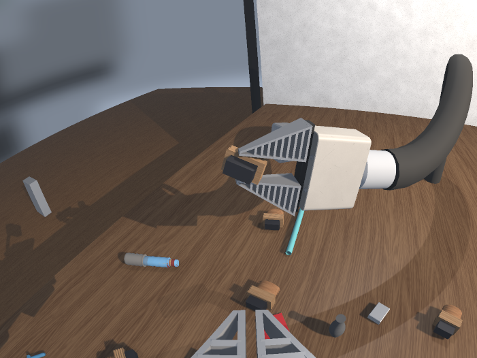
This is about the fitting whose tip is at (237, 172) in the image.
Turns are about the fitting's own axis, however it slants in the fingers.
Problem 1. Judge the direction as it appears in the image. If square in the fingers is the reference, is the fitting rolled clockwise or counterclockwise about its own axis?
clockwise
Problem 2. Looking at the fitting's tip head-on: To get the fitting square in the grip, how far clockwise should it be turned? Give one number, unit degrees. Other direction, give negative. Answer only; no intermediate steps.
-11
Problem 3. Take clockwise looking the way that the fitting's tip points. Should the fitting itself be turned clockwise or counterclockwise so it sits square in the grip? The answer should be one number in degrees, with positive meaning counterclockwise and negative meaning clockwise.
-11
